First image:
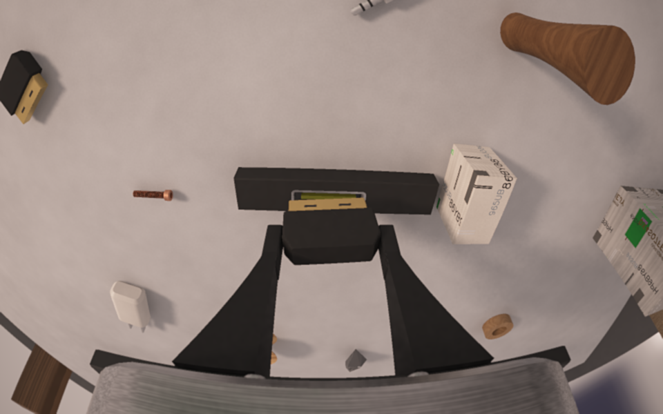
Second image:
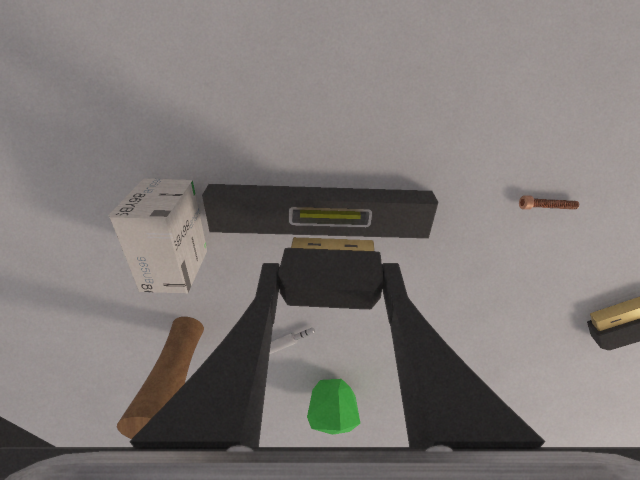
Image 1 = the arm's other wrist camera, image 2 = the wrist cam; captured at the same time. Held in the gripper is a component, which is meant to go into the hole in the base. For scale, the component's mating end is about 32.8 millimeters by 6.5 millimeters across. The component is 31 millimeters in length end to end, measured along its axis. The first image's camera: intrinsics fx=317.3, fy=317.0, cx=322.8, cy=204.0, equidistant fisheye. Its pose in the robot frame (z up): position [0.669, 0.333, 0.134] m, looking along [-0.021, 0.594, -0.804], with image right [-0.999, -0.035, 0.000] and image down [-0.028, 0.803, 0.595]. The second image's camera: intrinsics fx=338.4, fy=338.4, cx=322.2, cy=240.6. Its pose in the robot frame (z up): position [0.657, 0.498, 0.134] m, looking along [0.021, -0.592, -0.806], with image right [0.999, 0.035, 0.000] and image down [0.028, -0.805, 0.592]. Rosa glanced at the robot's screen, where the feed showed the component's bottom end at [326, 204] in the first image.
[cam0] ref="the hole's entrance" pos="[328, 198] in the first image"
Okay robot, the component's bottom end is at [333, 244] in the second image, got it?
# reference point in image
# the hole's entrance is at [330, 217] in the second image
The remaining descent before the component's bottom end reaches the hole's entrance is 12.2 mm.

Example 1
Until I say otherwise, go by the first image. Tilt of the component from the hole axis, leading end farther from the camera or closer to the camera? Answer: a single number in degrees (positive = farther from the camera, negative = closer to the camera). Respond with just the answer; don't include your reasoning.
0
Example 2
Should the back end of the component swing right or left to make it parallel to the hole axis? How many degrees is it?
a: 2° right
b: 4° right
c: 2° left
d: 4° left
d
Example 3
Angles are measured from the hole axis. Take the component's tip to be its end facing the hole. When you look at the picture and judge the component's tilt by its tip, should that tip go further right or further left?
The tip should go further right.
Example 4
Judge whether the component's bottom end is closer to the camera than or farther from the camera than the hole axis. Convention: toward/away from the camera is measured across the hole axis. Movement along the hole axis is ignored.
closer
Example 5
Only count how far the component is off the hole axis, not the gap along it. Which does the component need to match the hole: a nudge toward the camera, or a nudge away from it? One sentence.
It needs a nudge away from the camera.
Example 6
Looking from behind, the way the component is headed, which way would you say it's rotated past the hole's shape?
Counterclockwise.
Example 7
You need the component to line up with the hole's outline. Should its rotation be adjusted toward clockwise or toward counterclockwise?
It should be adjusted toward clockwise.
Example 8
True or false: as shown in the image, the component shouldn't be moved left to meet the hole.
True
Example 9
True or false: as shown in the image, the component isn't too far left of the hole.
False
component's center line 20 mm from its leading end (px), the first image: [330, 235]
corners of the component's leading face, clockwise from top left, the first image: [288, 200], [364, 197], [363, 209], [289, 212]
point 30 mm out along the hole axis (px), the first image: [329, 242]
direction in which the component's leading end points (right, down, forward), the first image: [-0.07, -0.60, 0.80]
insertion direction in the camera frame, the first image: [0.00, -0.59, 0.80]
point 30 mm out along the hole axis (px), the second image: [331, 262]
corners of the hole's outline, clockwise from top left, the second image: [291, 209], [369, 211], [367, 225], [291, 222]
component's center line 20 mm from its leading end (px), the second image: [330, 277]
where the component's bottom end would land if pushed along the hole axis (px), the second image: [332, 228]
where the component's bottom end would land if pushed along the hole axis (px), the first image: [326, 189]
